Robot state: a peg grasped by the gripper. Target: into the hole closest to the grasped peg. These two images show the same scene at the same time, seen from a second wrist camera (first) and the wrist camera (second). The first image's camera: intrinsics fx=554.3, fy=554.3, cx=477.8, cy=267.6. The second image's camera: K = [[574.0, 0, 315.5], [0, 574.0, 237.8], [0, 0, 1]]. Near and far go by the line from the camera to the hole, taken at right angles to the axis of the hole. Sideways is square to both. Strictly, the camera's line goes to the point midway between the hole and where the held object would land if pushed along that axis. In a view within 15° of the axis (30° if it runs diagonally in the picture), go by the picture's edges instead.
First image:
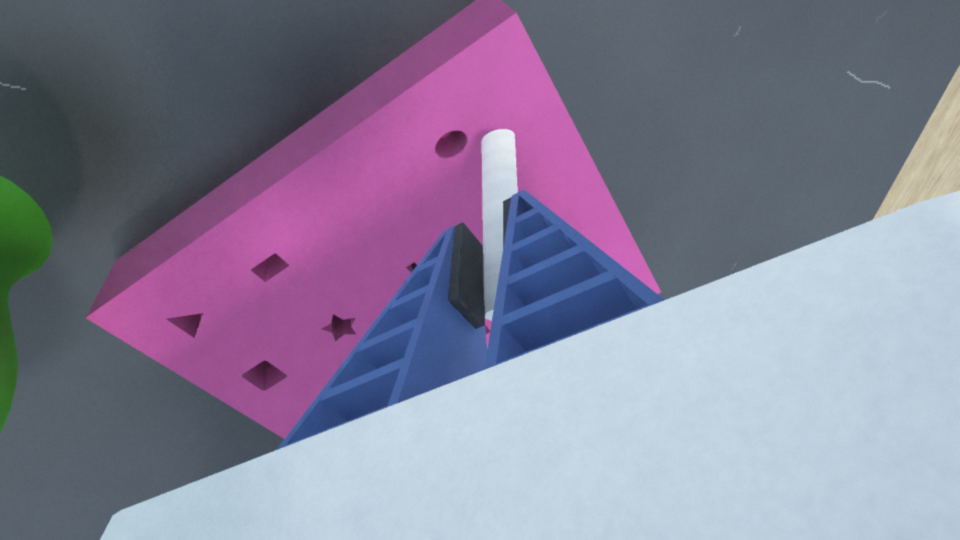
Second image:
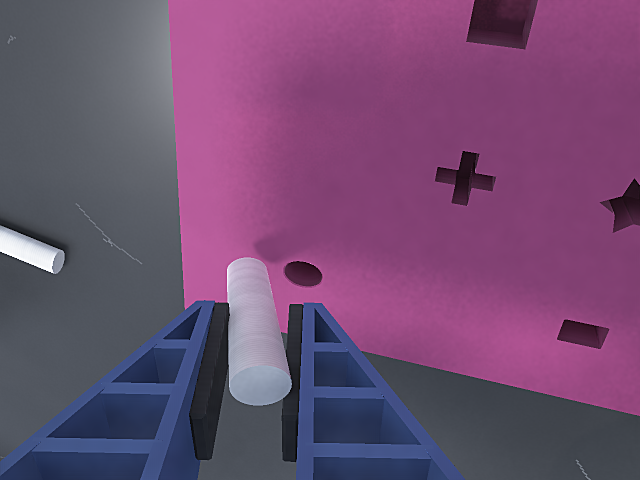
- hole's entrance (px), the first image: (451,144)
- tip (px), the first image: (497,139)
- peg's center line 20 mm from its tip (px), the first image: (500,207)
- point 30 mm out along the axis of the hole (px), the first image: (476,203)
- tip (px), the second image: (247,271)
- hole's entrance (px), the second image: (302,274)
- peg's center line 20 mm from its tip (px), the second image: (251,309)
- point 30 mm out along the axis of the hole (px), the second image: (255,366)
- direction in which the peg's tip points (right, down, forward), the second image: [-0.15, -0.28, 0.95]
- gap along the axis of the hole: 6.6 mm
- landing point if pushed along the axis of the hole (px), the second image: (257,255)
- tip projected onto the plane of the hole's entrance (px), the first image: (491,128)

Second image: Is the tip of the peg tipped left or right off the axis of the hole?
left

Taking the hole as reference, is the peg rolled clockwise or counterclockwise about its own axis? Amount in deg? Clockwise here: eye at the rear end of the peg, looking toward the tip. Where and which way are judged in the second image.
3° counterclockwise

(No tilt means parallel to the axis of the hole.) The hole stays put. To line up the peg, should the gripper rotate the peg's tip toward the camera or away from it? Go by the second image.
Rotate the tip 23° toward the camera.

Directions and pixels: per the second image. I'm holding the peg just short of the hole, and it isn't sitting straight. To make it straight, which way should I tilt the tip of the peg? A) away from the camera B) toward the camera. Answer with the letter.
B

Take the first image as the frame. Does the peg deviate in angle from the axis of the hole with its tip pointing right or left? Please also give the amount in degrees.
20° right
